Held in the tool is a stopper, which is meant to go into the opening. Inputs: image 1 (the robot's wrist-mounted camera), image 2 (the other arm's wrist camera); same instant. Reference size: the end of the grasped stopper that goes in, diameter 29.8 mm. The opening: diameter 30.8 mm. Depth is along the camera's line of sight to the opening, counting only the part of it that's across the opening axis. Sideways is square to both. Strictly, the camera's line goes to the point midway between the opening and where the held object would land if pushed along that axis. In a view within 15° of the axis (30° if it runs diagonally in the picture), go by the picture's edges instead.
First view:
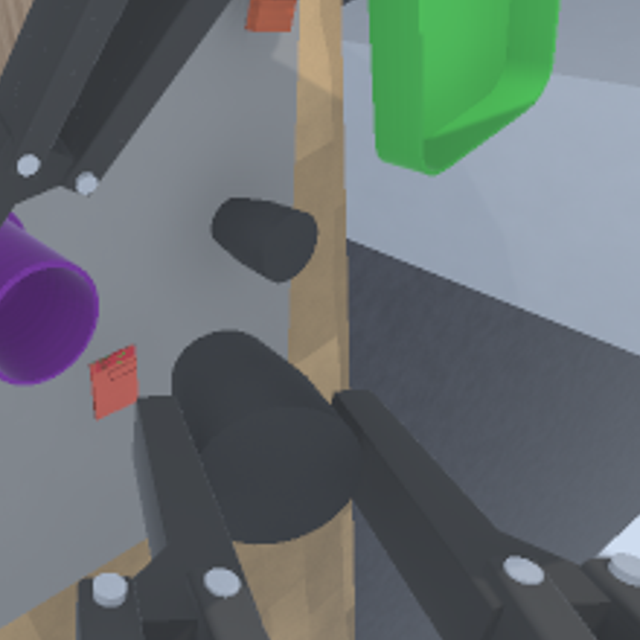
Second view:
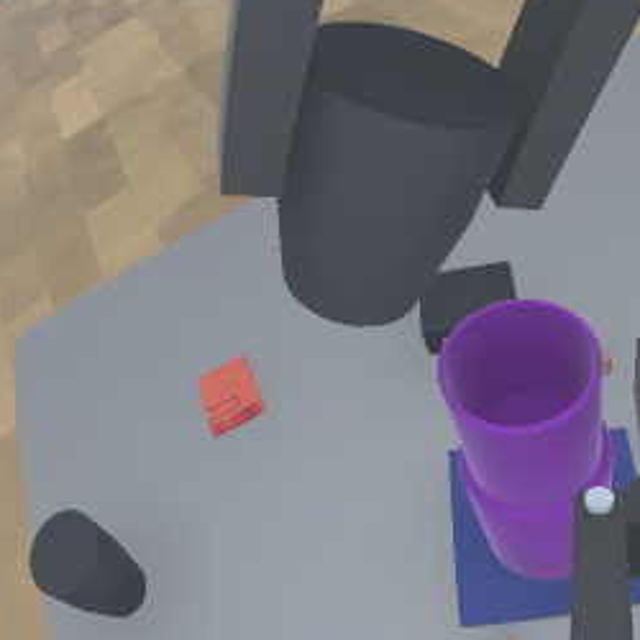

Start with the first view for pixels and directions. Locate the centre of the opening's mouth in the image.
[43, 325]
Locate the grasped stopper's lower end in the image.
[221, 374]
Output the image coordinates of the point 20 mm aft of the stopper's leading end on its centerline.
[248, 426]
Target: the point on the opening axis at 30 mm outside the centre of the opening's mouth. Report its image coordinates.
[114, 383]
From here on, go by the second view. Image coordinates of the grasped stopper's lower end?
[351, 276]
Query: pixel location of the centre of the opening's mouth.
[518, 360]
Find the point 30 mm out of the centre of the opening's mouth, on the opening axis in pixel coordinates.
[501, 259]
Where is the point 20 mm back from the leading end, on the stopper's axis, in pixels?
[380, 170]
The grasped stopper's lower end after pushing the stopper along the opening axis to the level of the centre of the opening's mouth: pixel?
[404, 399]
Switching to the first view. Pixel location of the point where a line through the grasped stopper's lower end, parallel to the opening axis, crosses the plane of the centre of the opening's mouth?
[123, 308]
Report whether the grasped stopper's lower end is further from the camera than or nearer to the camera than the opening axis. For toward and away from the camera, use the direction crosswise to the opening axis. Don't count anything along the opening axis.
further
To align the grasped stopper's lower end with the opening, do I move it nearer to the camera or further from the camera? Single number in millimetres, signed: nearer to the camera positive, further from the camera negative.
+19
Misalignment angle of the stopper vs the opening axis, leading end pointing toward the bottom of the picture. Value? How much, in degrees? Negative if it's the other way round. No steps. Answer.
-17.6
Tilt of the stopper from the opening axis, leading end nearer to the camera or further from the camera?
further
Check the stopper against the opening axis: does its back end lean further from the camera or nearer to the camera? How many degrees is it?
21.3° nearer
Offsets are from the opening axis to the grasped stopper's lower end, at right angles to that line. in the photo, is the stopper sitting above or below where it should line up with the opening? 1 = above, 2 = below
1
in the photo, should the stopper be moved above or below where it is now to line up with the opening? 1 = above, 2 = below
2
